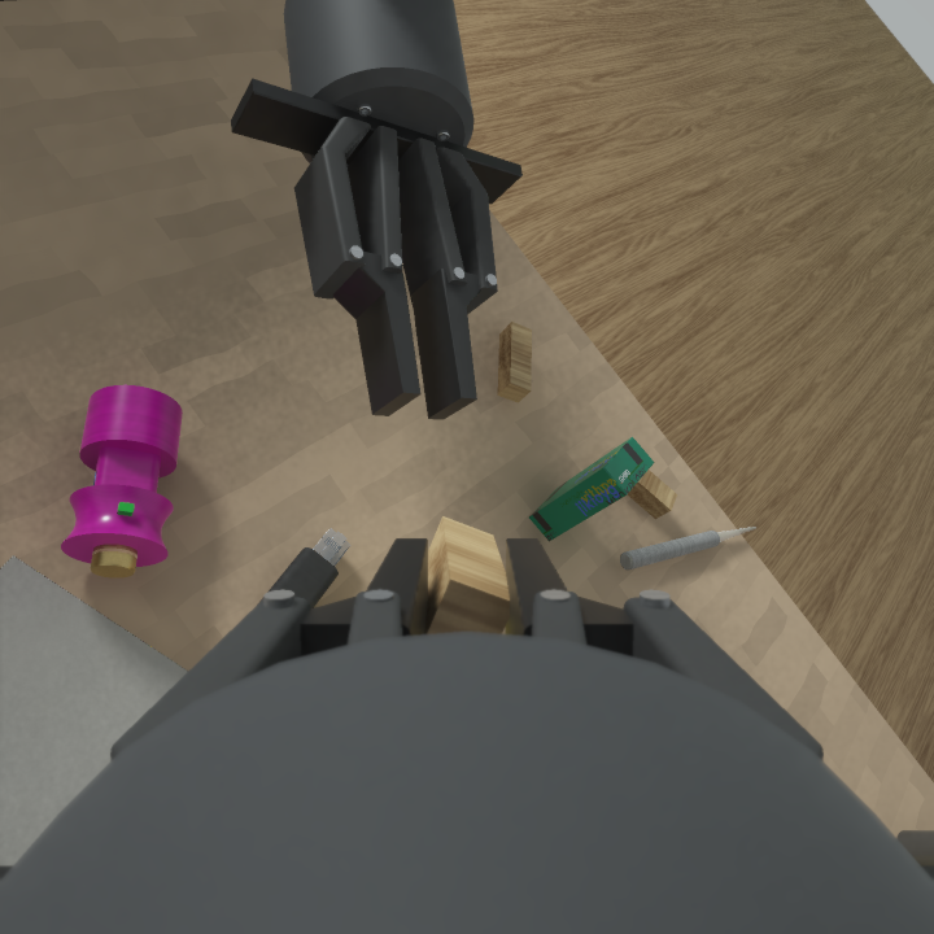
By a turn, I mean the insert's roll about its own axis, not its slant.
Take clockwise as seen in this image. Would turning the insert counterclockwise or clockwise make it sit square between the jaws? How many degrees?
Counterclockwise, 22.4 deg
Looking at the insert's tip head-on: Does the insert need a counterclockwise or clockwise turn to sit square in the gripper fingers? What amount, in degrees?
Clockwise, 22.4 deg
